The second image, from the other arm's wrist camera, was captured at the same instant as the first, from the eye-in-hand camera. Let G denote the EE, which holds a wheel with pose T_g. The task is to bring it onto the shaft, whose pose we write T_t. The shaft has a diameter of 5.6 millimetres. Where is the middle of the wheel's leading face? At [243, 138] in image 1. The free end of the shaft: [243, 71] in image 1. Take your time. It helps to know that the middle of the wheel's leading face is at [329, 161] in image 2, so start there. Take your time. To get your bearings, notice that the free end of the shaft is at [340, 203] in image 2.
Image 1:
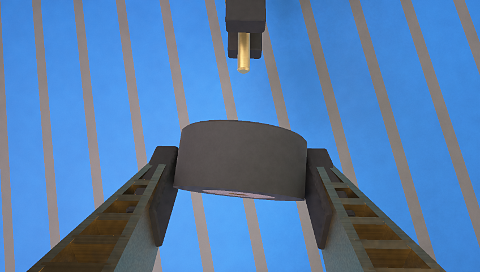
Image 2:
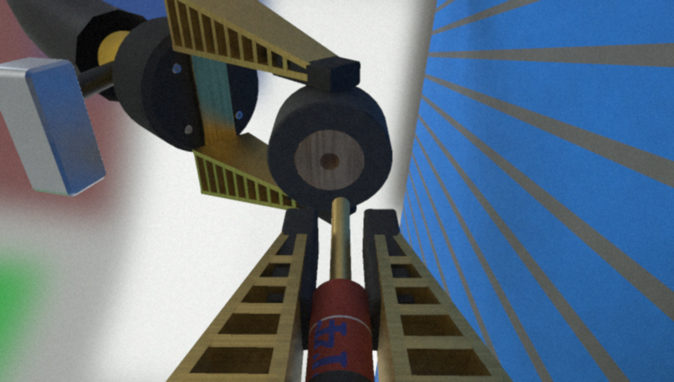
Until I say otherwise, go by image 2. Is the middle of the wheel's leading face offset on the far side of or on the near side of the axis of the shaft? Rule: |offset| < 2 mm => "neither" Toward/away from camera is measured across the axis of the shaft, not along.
neither
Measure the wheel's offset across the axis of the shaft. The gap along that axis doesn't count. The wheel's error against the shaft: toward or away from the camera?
Away
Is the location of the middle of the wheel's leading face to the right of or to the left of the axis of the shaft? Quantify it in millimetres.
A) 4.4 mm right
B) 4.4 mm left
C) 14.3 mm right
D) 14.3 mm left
B
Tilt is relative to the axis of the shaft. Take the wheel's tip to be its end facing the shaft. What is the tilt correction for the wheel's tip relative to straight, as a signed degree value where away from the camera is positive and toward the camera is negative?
-5°
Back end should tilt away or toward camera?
away
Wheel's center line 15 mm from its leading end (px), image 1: [240, 176]
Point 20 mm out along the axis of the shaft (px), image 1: [243, 114]
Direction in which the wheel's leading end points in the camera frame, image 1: [0.10, -0.96, 0.25]
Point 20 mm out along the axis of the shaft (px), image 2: [341, 174]
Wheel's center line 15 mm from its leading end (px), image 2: [330, 143]
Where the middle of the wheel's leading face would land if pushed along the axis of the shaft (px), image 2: [327, 204]
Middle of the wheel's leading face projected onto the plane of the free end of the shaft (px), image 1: [244, 66]
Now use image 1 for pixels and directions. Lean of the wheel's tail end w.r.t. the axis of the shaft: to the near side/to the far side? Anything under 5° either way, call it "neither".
neither
